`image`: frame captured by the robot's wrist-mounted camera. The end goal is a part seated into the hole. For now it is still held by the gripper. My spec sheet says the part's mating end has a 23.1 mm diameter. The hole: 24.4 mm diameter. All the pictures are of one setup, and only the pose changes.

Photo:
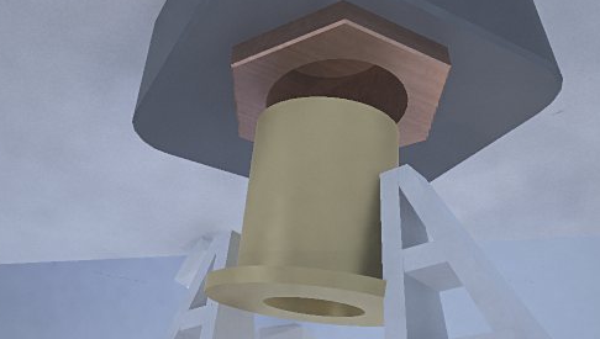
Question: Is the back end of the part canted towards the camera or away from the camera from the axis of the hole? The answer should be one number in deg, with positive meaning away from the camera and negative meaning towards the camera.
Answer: 9

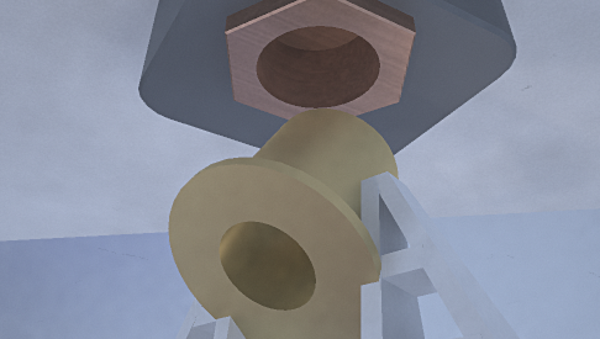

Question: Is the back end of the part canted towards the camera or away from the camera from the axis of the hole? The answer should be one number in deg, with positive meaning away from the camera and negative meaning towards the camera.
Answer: -28

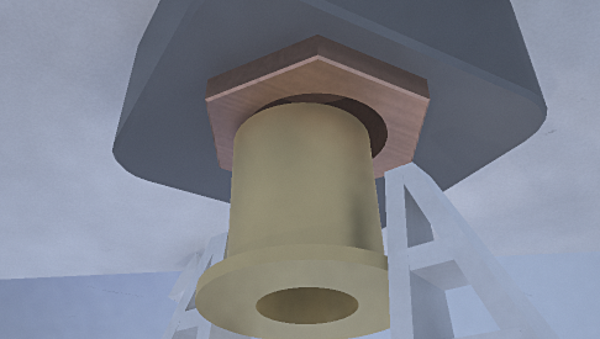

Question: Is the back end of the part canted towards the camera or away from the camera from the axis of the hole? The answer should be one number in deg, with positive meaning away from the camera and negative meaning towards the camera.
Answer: -1

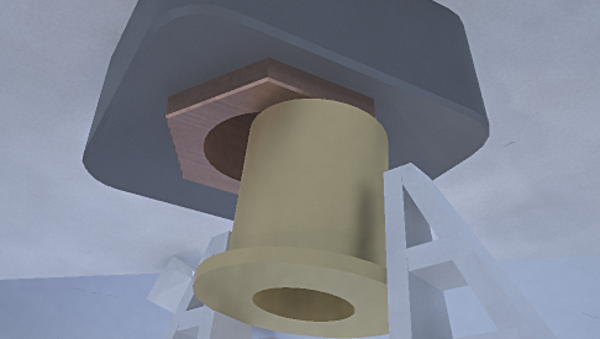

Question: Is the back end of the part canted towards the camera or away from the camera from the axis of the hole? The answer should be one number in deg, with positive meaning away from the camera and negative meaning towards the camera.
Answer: 1

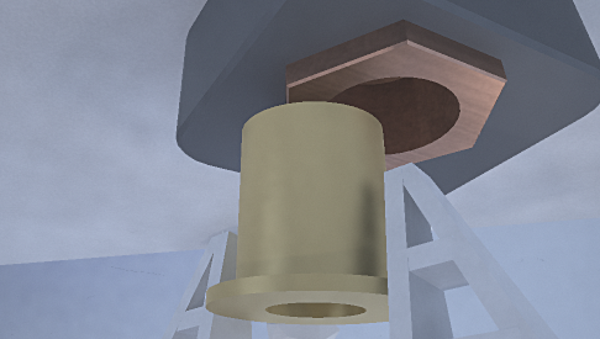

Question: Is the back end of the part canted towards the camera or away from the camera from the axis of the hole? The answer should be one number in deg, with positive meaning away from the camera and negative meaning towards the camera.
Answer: 7

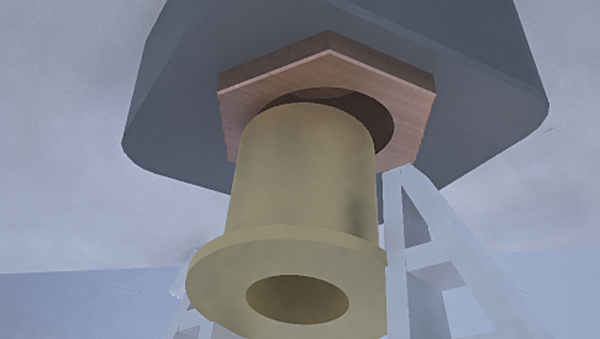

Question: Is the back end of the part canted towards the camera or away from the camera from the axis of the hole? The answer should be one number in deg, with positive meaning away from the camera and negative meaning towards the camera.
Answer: -8

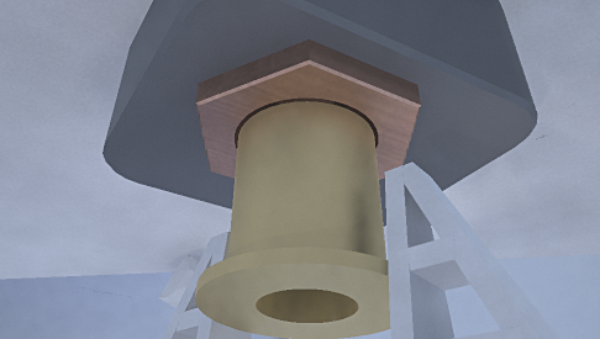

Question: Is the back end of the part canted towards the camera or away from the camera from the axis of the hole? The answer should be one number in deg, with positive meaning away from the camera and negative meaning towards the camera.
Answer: 0

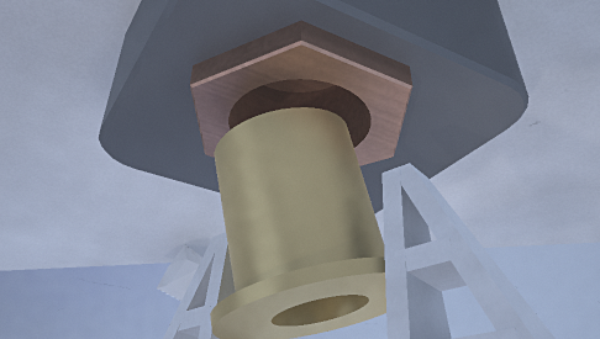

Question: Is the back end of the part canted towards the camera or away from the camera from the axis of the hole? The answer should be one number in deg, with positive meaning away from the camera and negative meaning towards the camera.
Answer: 4
